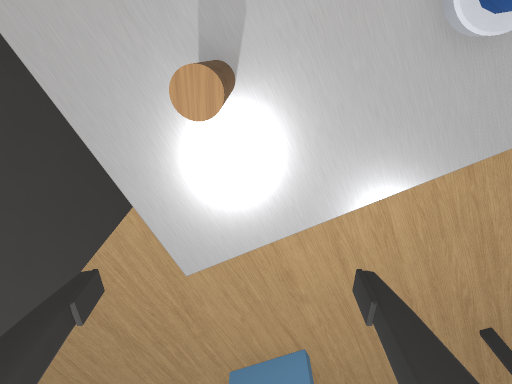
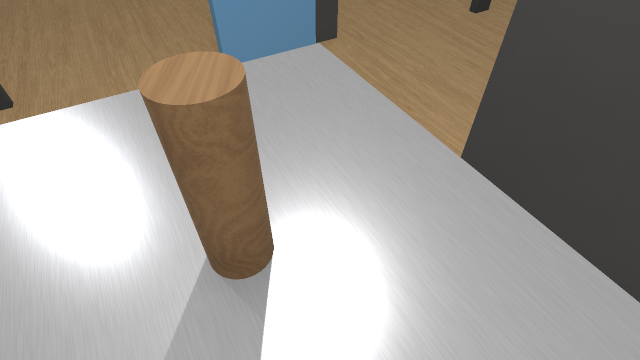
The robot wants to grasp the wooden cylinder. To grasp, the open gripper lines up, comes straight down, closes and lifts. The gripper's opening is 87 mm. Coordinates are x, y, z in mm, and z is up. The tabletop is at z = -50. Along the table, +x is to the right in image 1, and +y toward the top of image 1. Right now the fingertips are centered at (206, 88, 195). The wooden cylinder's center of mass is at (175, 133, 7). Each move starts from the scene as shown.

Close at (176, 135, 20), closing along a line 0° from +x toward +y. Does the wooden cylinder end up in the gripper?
Yes.

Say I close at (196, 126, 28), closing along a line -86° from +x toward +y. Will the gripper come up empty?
Yes

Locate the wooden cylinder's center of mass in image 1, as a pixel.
(209, 85)
